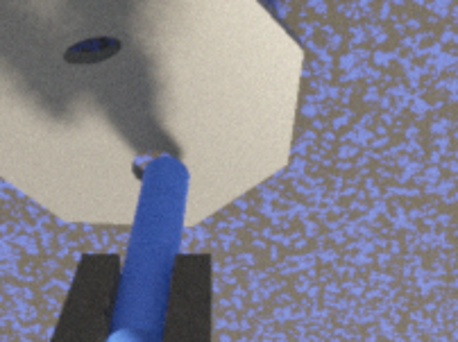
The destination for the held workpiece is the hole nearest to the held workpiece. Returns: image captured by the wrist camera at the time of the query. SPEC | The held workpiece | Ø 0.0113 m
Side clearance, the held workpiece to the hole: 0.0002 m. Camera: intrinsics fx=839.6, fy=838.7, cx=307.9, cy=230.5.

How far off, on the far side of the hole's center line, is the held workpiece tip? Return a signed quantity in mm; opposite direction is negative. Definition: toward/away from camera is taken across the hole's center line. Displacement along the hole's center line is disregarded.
-3.0
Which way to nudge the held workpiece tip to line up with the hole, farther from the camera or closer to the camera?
farther
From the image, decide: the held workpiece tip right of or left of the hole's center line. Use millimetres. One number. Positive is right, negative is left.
3.1
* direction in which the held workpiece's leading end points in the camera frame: [-0.03, -0.61, 0.79]
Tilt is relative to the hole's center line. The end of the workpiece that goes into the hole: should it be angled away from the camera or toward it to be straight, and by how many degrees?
Toward the camera, 6°
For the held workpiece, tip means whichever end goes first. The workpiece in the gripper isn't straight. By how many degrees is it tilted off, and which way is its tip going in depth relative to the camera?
6°, tip away from the camera
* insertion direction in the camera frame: [-0.07, -0.69, 0.72]
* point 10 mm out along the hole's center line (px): (152, 194)
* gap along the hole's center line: 5.8 mm
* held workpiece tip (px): (167, 175)
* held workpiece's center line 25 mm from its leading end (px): (155, 238)
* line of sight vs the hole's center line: 40°
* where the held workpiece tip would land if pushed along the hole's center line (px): (168, 160)
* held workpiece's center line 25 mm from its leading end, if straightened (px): (161, 247)
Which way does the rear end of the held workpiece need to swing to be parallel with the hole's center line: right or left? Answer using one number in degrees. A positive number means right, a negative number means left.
3
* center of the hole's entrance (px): (154, 168)
